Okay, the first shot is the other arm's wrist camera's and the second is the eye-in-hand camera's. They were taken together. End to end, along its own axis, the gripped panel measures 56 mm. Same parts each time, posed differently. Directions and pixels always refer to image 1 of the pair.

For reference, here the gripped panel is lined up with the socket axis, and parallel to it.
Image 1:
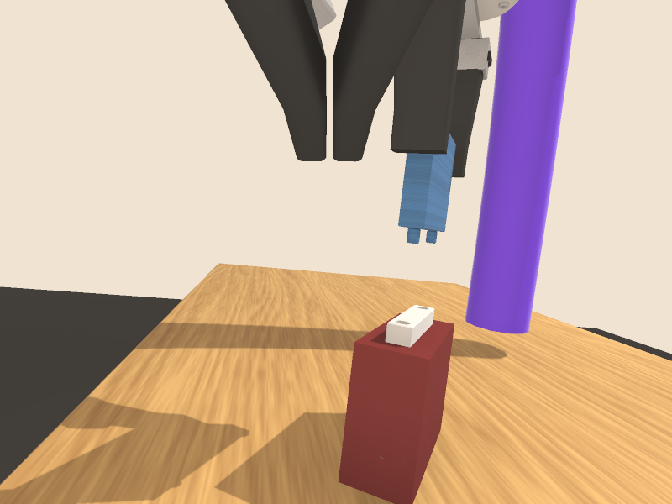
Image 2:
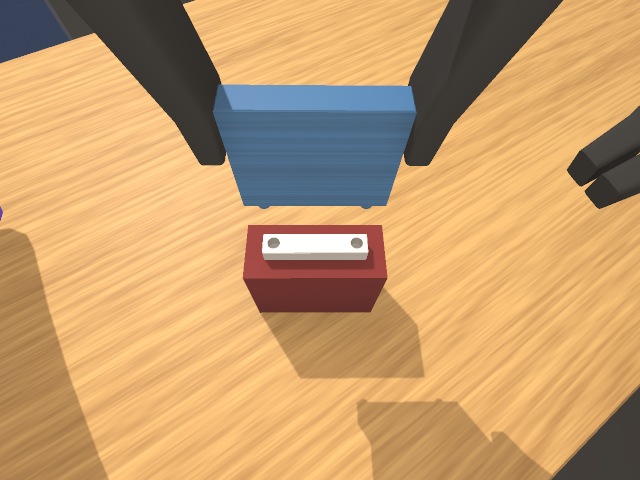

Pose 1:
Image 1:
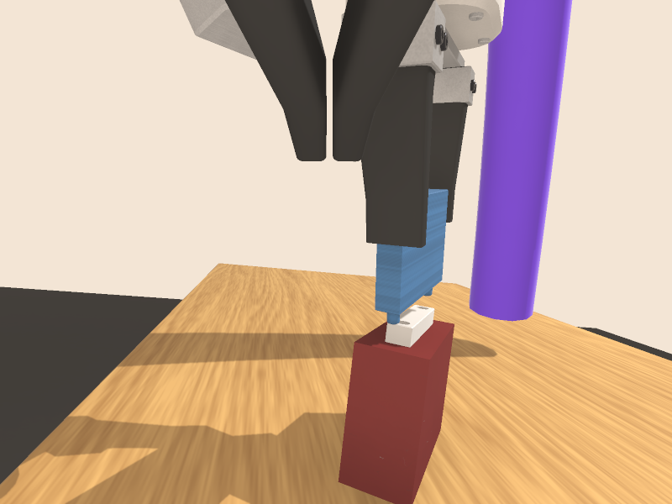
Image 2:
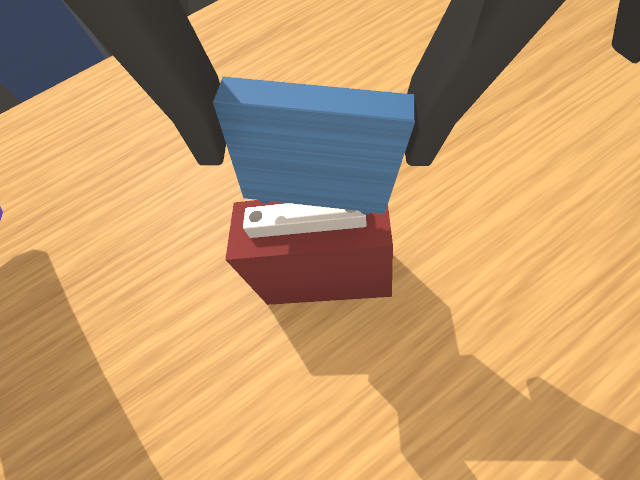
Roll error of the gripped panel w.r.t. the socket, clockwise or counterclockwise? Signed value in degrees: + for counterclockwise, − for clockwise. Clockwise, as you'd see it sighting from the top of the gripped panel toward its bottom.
-7

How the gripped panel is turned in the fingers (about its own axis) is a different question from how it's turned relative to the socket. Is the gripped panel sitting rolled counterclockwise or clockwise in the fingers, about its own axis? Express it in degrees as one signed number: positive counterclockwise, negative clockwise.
-7

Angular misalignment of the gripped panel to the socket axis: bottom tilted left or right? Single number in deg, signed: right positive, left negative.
4

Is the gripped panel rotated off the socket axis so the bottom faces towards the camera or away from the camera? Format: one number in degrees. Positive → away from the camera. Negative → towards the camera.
10
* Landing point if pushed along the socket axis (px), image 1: (410, 316)
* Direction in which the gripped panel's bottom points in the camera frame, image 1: [-0.01, 0.97, 0.23]

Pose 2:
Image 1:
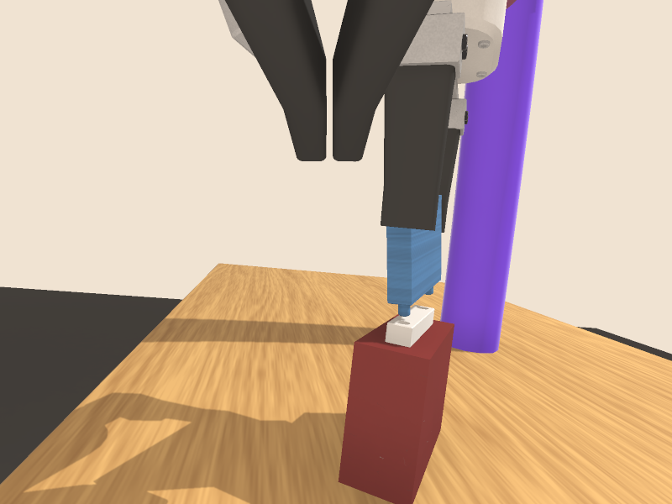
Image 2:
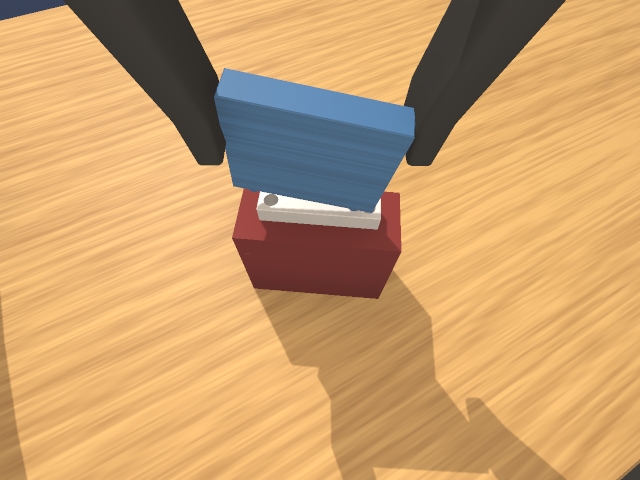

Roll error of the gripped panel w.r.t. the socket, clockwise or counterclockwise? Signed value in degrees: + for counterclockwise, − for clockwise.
-3

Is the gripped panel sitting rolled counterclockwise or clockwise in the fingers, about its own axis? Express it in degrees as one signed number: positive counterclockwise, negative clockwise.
-9

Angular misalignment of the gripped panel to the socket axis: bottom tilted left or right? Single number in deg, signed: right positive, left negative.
7

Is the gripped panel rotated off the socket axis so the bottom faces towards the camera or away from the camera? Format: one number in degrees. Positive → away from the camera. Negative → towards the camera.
5
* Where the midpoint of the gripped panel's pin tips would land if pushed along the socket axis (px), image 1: (416, 312)
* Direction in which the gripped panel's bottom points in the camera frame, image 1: [0.03, 0.99, 0.14]

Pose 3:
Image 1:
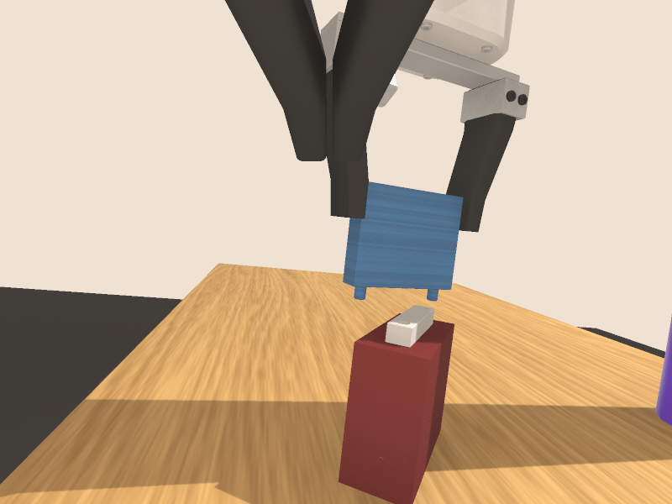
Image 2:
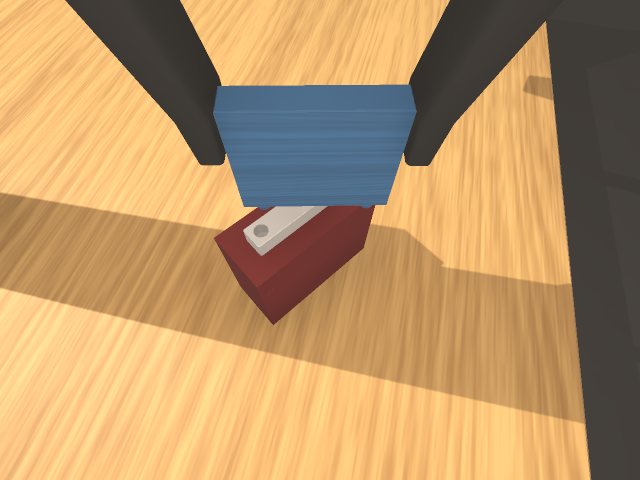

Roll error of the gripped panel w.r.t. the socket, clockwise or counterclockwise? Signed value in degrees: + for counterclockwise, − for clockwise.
-41

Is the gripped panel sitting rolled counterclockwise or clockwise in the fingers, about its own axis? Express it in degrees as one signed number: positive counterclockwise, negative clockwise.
1

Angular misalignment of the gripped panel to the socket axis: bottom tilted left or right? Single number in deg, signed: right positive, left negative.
0

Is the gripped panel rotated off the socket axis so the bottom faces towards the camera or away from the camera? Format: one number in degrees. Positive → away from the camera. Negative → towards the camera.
0
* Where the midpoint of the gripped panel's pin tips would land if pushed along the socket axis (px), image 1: (395, 311)
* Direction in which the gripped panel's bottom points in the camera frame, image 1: [-0.11, 0.99, 0.07]

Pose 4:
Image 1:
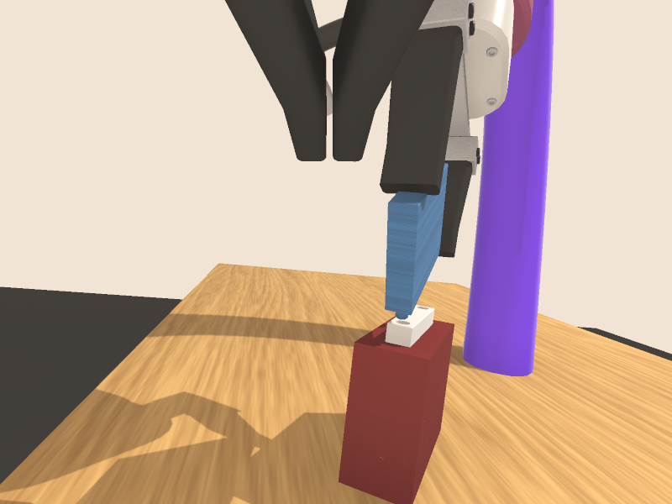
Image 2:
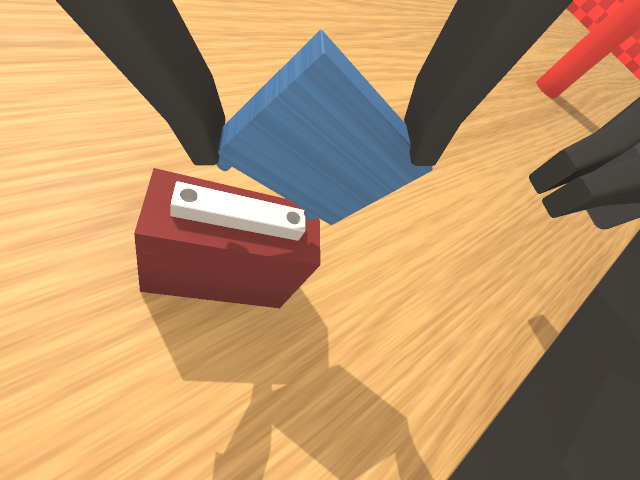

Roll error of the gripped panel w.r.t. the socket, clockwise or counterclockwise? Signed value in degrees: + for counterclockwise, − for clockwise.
1

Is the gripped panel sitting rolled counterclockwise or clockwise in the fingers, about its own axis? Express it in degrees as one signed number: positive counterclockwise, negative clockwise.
3

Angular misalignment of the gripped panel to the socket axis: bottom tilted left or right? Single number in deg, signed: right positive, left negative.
3

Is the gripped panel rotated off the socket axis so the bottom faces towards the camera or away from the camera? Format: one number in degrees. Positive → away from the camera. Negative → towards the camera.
25
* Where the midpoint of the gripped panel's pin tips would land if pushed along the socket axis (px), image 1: (411, 317)
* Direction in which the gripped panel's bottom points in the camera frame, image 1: [0.03, 0.89, 0.46]
